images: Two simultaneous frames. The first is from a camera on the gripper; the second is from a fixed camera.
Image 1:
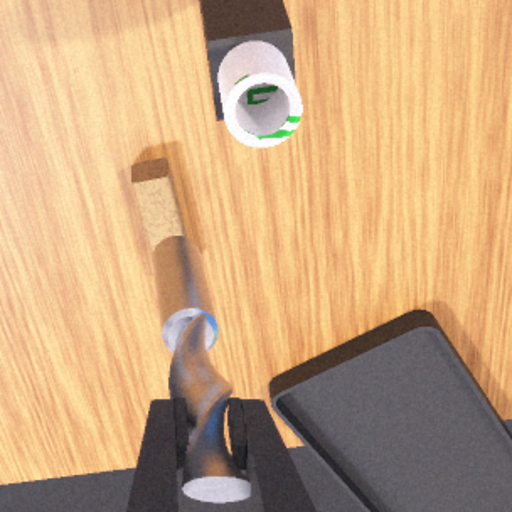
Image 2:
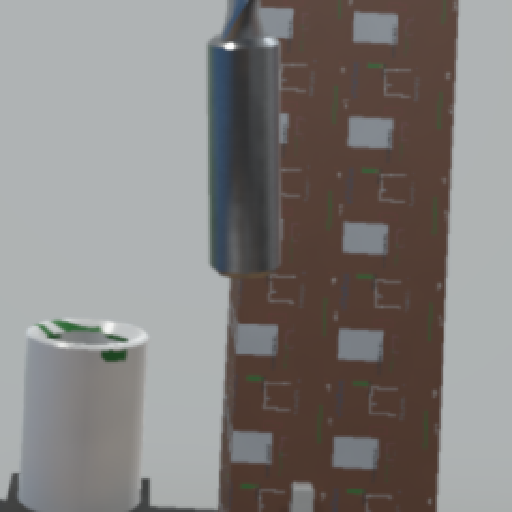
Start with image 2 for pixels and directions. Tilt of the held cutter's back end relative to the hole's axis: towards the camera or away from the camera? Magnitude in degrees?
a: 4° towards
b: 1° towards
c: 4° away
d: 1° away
a

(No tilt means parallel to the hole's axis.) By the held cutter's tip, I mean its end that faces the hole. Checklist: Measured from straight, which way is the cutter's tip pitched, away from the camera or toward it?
The tip is pitched 4° away from the camera.

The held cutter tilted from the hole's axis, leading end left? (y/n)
no

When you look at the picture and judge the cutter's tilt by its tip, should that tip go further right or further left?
The tip should go further left.

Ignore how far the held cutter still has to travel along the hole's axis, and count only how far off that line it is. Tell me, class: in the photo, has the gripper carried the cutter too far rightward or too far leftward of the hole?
It has carried it too far rightward.

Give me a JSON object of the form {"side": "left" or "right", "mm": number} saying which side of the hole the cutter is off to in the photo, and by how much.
{"side": "right", "mm": 25}

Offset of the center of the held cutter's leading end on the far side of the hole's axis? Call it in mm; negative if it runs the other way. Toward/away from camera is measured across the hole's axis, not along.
+35

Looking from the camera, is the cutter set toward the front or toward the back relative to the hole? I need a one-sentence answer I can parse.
It is set toward the back.
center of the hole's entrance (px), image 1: (263,111)
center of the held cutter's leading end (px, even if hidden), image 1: (175,255)
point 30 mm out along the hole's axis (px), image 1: (277,163)
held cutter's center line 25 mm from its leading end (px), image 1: (184,301)
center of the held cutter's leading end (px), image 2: (245,270)
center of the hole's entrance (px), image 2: (88,332)
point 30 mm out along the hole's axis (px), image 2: (98,137)
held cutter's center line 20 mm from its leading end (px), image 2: (244,157)
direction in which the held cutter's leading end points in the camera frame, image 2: [0.01, 0.99, 0.13]
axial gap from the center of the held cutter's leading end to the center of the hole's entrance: 4 mm
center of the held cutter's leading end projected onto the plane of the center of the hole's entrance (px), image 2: (244,294)
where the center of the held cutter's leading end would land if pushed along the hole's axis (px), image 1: (175,247)

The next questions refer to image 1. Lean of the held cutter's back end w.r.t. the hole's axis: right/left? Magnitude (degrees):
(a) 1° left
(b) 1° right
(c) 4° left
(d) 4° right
d

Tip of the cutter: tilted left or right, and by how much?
Left by 4°
